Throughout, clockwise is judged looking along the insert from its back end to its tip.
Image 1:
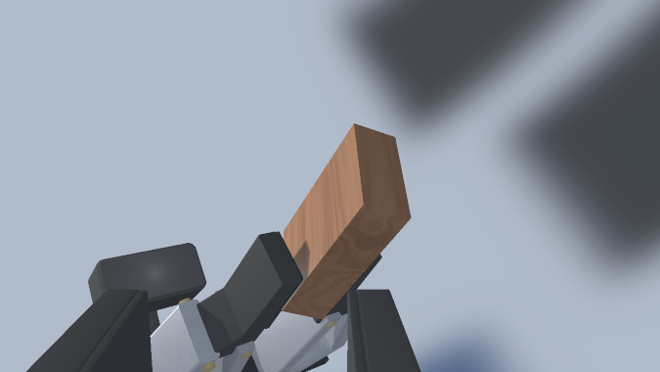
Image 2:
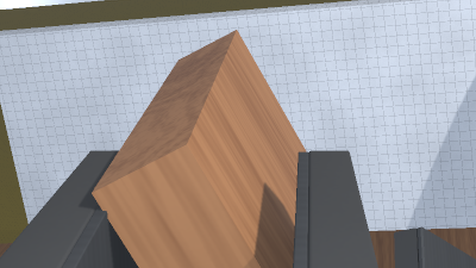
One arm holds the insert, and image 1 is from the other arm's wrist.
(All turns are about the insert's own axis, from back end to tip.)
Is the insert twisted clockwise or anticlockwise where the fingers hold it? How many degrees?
Anticlockwise, 28°

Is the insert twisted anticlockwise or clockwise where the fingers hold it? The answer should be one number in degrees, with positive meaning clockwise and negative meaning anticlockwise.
-28
